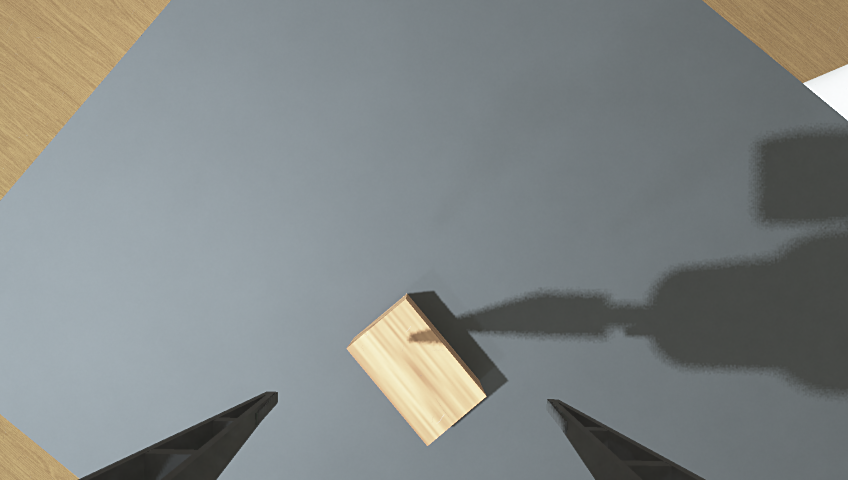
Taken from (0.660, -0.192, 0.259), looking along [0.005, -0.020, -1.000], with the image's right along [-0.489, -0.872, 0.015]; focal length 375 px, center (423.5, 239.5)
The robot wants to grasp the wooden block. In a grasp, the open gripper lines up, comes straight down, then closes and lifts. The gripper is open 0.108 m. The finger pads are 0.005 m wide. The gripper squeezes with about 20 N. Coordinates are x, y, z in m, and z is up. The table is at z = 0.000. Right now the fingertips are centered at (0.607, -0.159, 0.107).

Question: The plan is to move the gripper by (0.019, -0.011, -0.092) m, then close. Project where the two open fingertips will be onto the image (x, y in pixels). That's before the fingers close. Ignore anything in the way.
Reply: (331, 305) and (498, 310)

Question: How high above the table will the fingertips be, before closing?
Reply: 0.015 m

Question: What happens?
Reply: It slips out as the fingers close.

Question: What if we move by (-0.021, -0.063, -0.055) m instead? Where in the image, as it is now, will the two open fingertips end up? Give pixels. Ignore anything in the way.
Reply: (434, 332) and (629, 338)

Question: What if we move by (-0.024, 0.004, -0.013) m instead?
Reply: (308, 438) and (556, 444)

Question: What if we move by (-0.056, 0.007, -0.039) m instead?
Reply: (349, 469) and (562, 474)

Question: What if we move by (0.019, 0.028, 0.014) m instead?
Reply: (169, 406) and (467, 414)

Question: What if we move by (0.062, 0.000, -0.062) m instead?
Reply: (265, 257) and (456, 263)

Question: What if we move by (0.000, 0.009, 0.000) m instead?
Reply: (257, 408) and (526, 415)

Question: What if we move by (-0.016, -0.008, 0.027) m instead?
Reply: (294, 460) and (619, 468)

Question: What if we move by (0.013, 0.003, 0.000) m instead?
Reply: (256, 371) and (524, 378)
